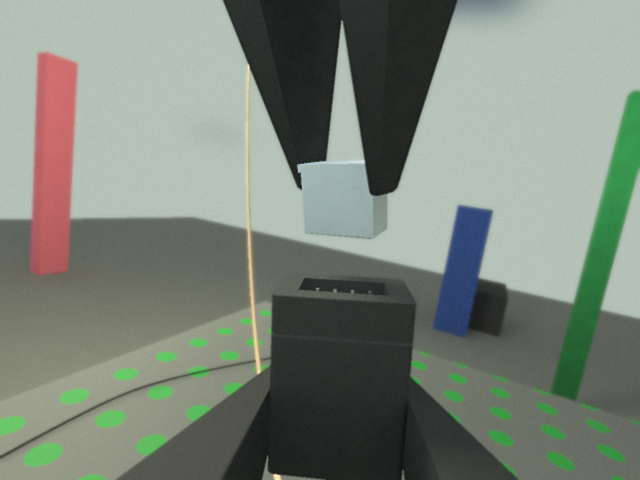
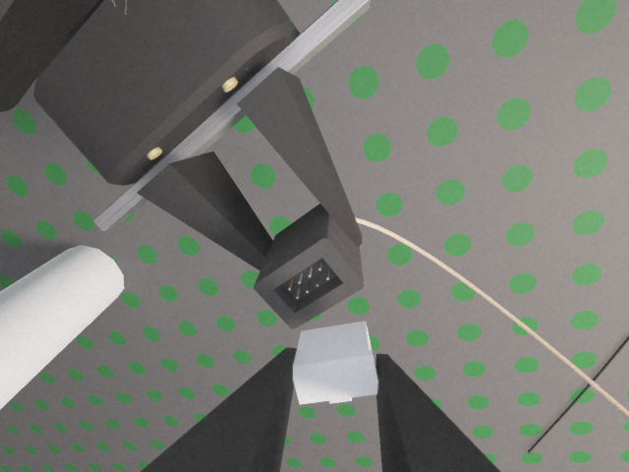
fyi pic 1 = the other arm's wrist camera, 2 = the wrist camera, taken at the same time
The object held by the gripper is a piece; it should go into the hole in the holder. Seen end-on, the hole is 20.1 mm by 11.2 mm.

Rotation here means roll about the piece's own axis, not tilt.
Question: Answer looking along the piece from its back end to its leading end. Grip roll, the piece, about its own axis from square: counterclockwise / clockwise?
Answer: counterclockwise
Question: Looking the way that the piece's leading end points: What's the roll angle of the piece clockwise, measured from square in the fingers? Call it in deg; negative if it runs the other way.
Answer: -13.8
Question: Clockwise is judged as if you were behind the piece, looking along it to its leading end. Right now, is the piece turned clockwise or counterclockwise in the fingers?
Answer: counterclockwise
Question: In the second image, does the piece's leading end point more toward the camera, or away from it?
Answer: away
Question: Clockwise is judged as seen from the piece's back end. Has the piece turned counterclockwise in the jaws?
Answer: yes
